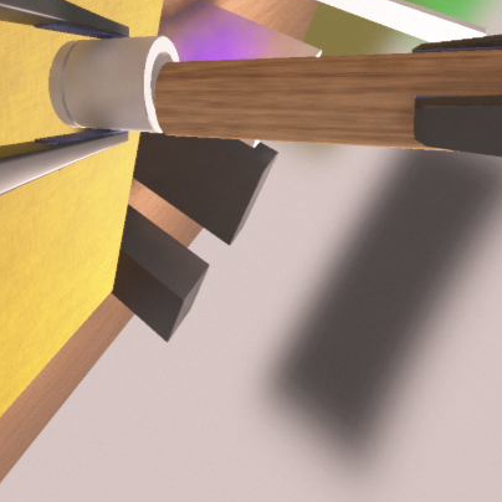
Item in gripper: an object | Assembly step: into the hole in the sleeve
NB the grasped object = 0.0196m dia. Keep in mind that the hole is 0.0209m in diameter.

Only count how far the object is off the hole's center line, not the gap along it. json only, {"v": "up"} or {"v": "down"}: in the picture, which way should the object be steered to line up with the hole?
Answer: {"v": "up"}

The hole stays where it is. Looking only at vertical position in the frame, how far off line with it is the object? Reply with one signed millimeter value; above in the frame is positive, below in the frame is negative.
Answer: -4.1 mm

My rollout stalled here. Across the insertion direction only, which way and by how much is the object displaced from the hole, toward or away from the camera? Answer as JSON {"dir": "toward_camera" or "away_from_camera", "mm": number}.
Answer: {"dir": "toward_camera", "mm": 17.1}

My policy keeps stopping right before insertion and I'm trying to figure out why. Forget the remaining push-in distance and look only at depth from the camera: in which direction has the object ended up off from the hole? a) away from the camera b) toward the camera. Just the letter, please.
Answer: b

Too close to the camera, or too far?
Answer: Too close.
